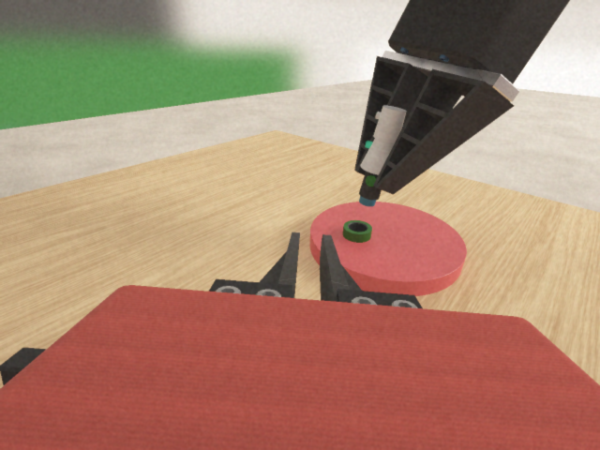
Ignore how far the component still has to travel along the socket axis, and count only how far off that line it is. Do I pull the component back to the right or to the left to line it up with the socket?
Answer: left
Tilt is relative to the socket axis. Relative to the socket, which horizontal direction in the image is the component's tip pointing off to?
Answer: Left
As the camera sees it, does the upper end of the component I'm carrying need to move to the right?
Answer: No
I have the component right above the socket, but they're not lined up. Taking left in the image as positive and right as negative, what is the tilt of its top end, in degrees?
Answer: -8.0°
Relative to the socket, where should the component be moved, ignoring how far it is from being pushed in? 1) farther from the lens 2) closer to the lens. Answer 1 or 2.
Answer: 2
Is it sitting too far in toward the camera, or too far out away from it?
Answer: Too far out away from it
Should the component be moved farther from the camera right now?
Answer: No
